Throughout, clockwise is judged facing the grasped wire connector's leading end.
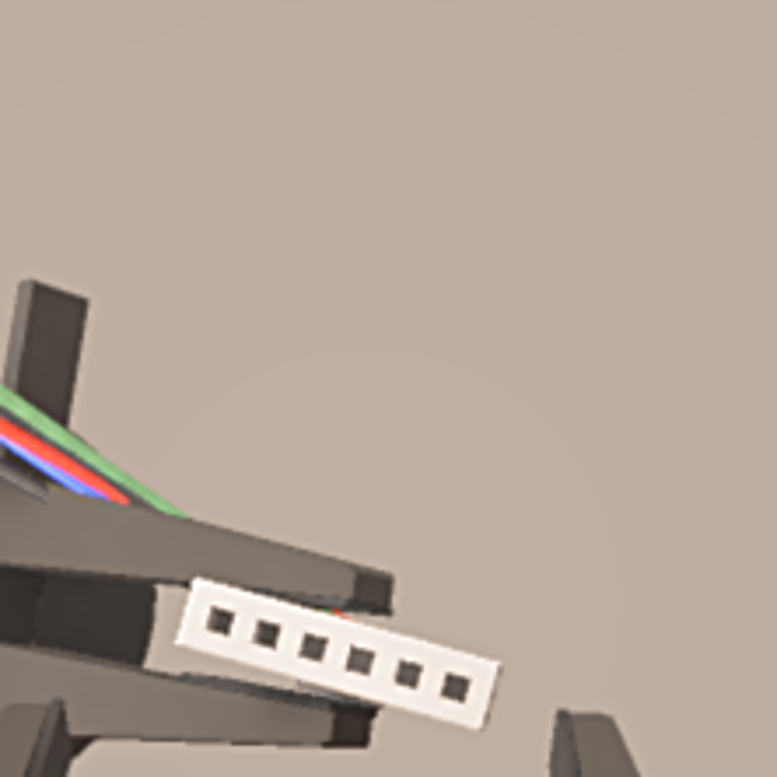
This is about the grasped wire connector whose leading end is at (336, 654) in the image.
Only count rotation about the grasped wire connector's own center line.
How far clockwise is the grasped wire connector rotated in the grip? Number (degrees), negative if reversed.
7
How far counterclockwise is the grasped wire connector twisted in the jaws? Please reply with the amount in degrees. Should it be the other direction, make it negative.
-7
